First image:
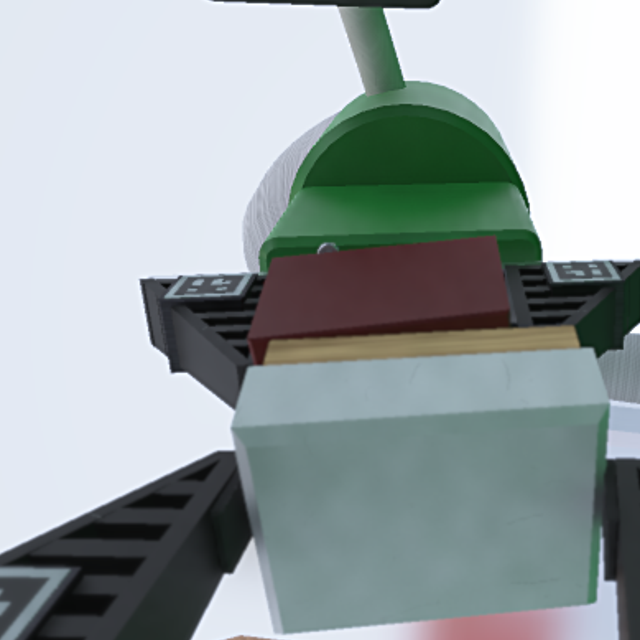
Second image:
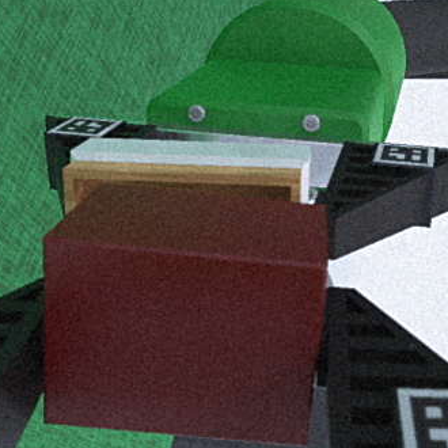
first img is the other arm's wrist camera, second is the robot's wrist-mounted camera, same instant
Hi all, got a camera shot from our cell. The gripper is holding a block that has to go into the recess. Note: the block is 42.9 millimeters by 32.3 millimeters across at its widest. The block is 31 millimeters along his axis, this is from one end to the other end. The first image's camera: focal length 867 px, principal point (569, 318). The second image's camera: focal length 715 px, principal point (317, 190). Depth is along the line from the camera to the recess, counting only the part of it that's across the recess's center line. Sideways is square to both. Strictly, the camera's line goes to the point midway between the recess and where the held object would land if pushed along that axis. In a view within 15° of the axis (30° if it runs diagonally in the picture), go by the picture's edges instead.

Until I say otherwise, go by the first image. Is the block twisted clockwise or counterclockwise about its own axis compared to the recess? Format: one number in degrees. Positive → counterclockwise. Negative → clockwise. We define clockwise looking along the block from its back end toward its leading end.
-4
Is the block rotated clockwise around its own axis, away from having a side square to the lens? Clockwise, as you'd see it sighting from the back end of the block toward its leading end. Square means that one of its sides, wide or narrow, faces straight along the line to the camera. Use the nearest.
yes
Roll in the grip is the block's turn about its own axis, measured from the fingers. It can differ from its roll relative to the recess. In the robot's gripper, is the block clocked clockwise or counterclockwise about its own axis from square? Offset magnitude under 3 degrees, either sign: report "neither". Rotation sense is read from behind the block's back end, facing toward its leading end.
clockwise
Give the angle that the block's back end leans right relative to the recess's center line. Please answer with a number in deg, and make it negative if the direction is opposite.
0
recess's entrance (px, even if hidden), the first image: (431, 426)
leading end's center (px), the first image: (394, 405)
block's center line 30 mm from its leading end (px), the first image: (397, 319)
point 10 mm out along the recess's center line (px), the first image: (430, 391)
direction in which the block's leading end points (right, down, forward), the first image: [0.15, 0.50, -0.85]
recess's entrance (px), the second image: (183, 259)
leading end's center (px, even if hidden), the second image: (208, 271)
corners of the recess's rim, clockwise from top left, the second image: (72, 178), (291, 186), (287, 336), (81, 329)
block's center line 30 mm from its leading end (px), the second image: (181, 345)
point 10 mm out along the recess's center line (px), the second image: (173, 278)
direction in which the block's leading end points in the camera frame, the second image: [0.00, -0.28, 0.96]
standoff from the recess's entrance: 6.3 mm
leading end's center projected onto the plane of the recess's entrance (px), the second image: (213, 259)
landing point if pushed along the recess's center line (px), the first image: (393, 427)
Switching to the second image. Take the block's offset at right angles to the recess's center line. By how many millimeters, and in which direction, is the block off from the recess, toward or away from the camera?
2.6 mm toward the camera
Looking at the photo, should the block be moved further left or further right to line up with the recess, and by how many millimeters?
Further left, 5.6 mm
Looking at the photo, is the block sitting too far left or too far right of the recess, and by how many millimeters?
Too far right, 5.6 mm
